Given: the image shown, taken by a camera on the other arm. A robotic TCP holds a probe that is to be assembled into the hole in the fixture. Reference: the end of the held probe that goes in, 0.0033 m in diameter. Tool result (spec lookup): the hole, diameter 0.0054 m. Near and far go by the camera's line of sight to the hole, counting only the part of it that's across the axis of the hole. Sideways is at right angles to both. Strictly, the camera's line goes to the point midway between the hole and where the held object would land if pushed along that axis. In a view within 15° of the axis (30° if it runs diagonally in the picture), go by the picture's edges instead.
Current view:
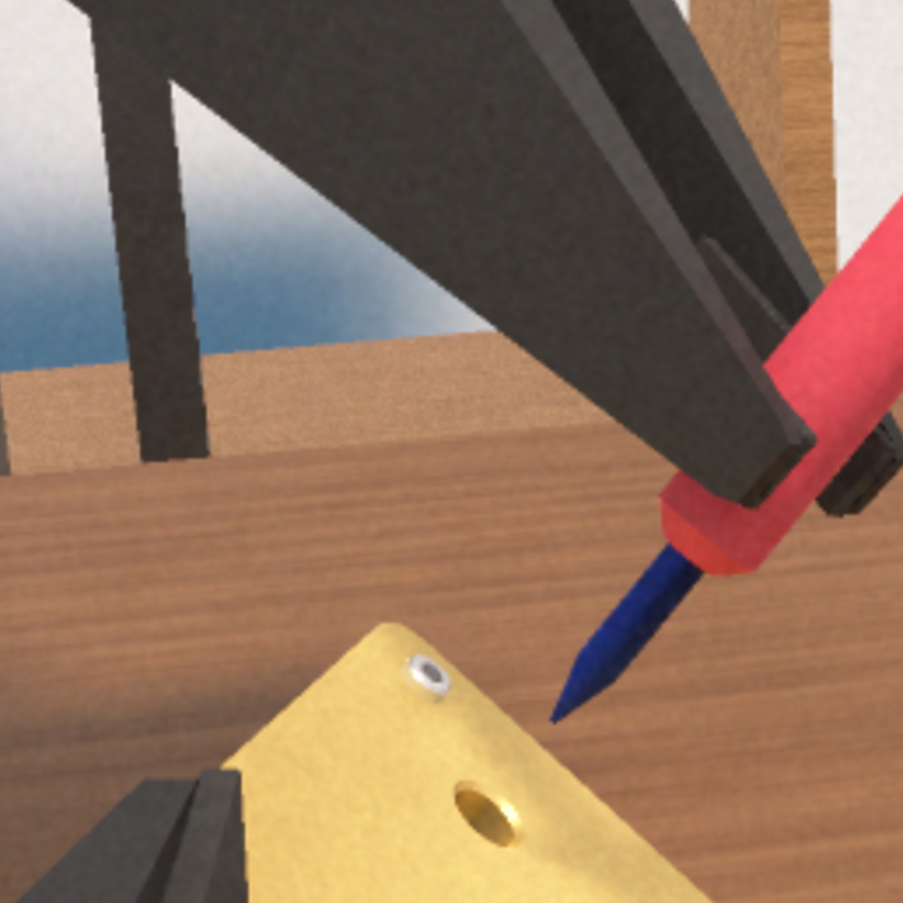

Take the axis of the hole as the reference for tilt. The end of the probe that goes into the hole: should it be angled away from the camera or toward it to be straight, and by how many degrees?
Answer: Away from the camera, 17°

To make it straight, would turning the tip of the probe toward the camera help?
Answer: No

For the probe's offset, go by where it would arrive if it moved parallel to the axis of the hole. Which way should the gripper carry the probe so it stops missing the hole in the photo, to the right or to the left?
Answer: It should carry it to the right.

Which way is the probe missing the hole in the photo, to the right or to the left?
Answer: It's missing it to the left.

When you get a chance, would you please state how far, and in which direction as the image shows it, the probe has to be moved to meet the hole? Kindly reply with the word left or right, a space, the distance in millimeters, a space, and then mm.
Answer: right 1.1 mm

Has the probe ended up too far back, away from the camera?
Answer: No
